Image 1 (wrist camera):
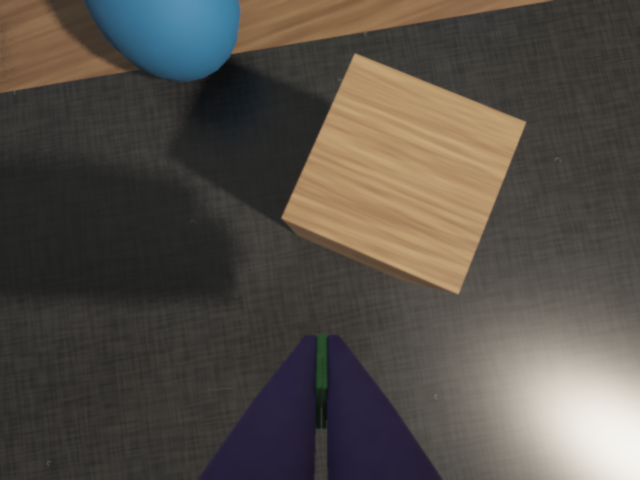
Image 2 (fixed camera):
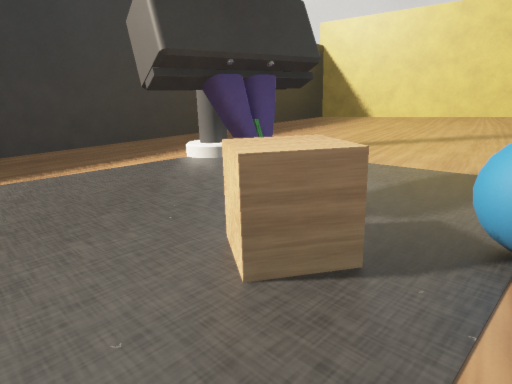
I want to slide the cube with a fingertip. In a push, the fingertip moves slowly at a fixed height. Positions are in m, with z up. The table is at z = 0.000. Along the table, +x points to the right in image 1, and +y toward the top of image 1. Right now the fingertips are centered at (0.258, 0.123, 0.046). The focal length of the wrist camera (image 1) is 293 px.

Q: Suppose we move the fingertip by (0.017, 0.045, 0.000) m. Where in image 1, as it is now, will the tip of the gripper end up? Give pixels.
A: (367, 229)

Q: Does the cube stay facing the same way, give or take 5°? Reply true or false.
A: true
